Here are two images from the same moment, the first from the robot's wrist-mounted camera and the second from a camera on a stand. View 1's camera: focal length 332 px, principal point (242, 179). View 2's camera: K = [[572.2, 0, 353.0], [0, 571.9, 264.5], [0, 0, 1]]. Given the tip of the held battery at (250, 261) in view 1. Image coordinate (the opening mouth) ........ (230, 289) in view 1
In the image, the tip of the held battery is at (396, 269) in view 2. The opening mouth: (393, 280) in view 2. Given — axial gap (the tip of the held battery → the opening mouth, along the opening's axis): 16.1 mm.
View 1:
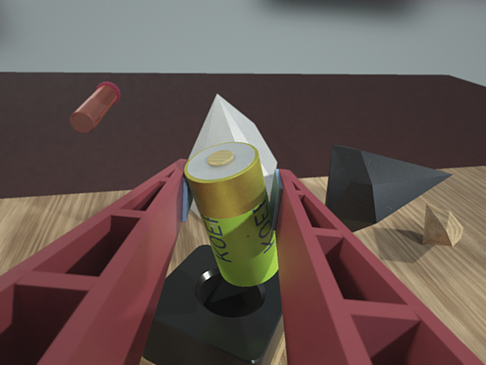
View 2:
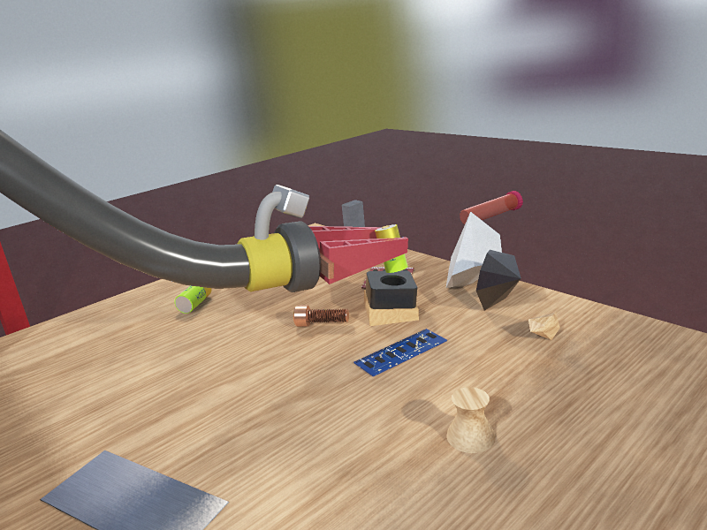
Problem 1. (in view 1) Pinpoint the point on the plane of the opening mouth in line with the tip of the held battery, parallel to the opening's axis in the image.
(246, 291)
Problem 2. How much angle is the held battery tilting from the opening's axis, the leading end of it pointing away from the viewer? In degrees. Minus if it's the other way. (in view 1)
+11
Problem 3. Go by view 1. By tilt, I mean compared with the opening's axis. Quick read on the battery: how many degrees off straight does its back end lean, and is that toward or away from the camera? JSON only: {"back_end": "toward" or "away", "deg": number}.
{"back_end": "toward", "deg": 11}
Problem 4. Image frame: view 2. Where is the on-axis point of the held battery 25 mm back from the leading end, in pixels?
(391, 248)
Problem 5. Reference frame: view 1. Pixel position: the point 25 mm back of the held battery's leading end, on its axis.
(237, 216)
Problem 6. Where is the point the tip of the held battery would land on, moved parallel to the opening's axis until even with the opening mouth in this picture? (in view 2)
(396, 282)
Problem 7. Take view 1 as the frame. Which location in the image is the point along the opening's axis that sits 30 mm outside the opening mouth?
(237, 231)
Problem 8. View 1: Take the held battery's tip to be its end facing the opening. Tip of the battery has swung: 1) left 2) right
2
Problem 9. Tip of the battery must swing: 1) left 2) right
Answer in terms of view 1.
1
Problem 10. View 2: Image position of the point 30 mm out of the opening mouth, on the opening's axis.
(394, 256)
